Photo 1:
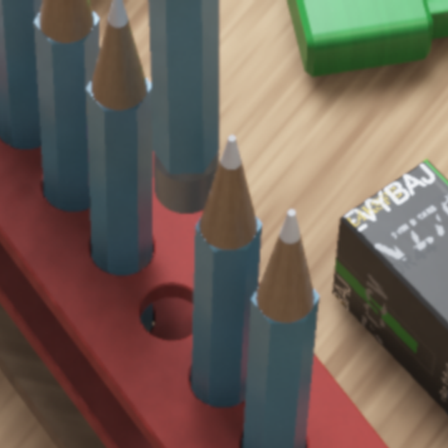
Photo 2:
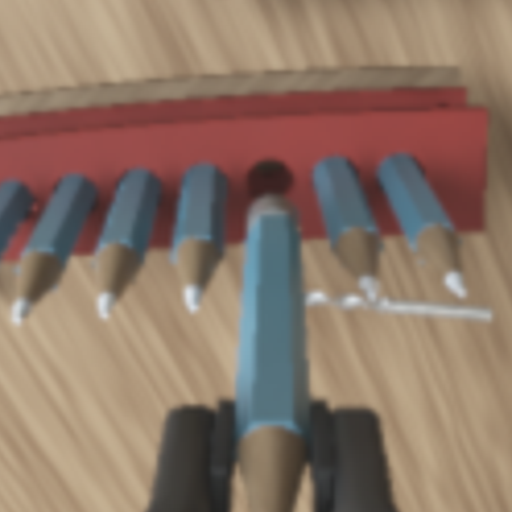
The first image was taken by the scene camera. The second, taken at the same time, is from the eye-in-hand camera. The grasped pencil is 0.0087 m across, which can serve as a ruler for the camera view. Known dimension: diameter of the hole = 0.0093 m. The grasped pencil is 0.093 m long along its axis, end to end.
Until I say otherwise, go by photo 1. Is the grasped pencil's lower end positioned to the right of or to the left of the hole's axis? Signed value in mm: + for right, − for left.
2
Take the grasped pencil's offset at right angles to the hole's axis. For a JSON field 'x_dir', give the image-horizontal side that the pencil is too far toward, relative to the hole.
right
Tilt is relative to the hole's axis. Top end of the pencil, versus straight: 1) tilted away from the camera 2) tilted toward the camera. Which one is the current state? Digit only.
1
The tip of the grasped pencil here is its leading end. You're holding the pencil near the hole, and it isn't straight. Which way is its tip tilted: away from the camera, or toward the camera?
toward
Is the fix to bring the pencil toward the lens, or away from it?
Toward the lens, 1 mm.
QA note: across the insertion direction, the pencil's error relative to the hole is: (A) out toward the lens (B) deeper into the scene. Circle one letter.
B
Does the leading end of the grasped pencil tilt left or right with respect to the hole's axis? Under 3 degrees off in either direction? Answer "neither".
neither
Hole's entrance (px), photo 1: (171, 311)
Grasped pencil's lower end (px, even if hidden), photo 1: (186, 191)
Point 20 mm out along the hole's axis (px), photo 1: (172, 234)
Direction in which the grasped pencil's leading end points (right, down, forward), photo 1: [0.05, 0.47, 0.88]
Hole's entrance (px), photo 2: (270, 181)
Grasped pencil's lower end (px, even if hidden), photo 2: (273, 217)
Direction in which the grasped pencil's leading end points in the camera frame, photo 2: [-0.01, -0.52, 0.85]
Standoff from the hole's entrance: 28 mm
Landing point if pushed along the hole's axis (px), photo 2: (268, 170)
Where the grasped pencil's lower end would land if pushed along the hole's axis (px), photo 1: (185, 303)
